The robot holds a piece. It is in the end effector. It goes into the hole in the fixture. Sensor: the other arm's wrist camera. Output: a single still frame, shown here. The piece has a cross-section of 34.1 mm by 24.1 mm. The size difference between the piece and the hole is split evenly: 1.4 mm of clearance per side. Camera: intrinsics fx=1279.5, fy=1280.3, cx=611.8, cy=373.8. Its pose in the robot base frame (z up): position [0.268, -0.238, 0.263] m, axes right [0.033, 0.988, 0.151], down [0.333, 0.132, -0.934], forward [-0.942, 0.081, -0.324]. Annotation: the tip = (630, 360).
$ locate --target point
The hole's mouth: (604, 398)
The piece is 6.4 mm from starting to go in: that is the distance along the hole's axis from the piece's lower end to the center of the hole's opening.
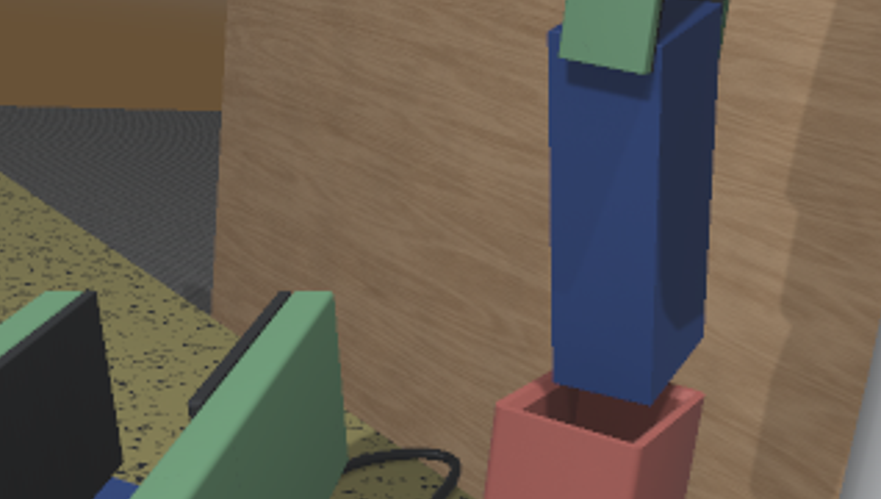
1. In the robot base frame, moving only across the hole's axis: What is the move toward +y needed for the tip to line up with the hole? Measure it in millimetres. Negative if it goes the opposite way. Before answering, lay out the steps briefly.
Move to the right ≈ -4.4 mm, along [0.09, 1.00, 0.00]
Move away from the viewer ≈ -11.1 mm, along [-1.00, 0.09, 0.00]
y: -4.4 × 1.0 + -11.1 × 0.09 = -5.4 mm
Answer: -5.4

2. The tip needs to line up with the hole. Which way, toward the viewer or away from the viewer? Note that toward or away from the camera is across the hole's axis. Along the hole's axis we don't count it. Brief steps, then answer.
Tip at (630, 360), hole at (604, 398)
Gap along the axis ≈ 6.4 mm
Pushed straight in, it lands at (626, 386)
Its miss has a component of 16.1 px away from the viewer
Scale that way ≈ 1.45 px/mm
Offset = 16.1 / 1.45 = 11.1 mm
Answer: Toward

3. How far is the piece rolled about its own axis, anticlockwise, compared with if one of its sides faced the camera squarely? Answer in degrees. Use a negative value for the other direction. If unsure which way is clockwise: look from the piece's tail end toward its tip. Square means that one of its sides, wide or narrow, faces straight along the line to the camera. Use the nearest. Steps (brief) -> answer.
Across its tip, its midline runs from (583, 349) to (678, 371)
Square to the camera, that would run from (579, 359) to (681, 361)
So it's rolled about 22° clockwise
Answer: -22

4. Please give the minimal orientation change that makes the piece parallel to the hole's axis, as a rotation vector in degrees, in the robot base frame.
[-8, -11, 0]

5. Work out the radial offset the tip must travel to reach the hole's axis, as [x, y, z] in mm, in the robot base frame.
[10.7, -5.4, 0.0]

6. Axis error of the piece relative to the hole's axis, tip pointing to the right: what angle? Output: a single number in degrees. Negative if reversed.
7

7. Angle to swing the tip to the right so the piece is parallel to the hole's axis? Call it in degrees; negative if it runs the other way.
-7

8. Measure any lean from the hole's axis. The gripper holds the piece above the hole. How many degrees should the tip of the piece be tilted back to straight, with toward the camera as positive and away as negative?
+12°

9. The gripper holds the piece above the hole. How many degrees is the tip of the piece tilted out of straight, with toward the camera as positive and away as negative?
-12°

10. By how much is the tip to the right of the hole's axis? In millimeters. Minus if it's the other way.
4.4

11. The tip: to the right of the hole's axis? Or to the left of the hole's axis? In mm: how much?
Right, 4.4 mm

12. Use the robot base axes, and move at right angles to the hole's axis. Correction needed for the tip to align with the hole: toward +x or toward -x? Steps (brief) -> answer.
Move to the right ≈ -4.4 mm, along [0.09, 1.00, 0.00]
Move away from the viewer ≈ -11.1 mm, along [-1.00, 0.09, 0.00]
x: -4.4 × 0.09 + -11.1 × -1.0 = 10.7 mm
Answer: +x

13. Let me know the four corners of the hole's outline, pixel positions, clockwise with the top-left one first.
(516, 405), (584, 364), (686, 393), (629, 438)

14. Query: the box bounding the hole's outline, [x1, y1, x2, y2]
[516, 364, 686, 438]

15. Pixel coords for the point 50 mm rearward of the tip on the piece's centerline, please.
(634, 159)

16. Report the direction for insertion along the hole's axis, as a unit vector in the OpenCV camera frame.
[-0.15, 0.93, 0.32]

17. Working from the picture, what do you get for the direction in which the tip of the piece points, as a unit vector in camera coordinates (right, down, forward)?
[-0.01, 0.86, 0.51]
